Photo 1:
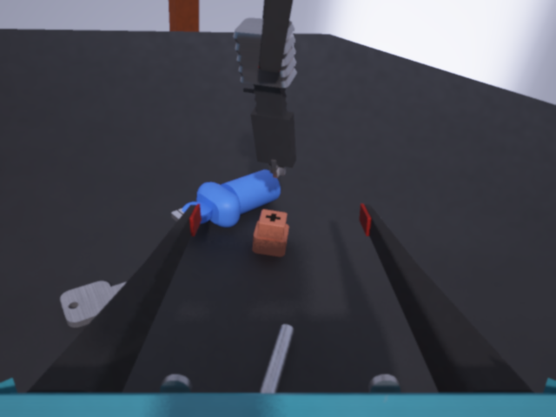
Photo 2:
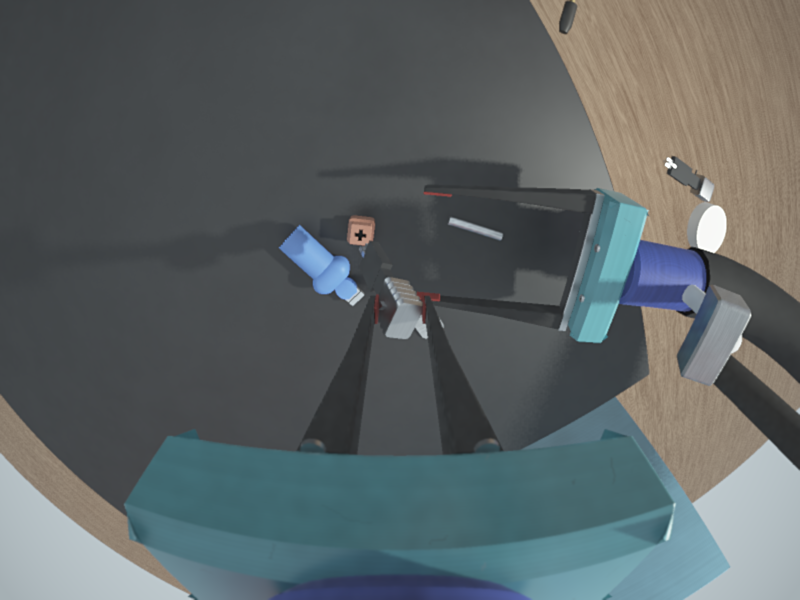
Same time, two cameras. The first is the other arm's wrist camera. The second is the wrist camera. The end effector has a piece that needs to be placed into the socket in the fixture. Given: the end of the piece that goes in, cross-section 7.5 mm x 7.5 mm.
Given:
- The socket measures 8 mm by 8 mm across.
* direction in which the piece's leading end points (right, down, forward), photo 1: [0.07, 0.67, 0.74]
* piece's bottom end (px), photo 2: [365, 248]
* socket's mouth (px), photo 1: [273, 217]
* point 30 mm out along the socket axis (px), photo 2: [358, 248]

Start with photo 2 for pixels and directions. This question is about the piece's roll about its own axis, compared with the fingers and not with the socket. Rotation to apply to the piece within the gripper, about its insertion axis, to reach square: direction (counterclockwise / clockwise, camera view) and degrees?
counterclockwise, 24°
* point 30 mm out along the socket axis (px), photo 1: [279, 166]
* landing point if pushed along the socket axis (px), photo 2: [366, 235]
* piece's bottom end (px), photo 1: [277, 173]
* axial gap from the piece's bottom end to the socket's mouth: 28 mm

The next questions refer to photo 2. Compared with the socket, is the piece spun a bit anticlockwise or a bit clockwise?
clockwise
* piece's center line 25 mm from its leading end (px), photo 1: [273, 130]

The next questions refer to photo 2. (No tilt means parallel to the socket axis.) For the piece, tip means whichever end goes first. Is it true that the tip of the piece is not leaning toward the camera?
No
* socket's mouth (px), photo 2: [360, 235]
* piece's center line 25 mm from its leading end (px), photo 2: [376, 269]

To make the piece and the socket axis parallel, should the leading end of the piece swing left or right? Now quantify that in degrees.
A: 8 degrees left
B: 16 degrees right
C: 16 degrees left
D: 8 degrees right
B

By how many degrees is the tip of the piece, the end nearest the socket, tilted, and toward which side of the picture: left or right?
16° to the left

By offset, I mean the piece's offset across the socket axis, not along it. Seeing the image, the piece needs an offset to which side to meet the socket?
The left

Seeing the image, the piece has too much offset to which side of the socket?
The right
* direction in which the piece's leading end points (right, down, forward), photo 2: [-0.32, -0.56, 0.76]
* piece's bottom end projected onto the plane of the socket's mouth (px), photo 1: [272, 221]
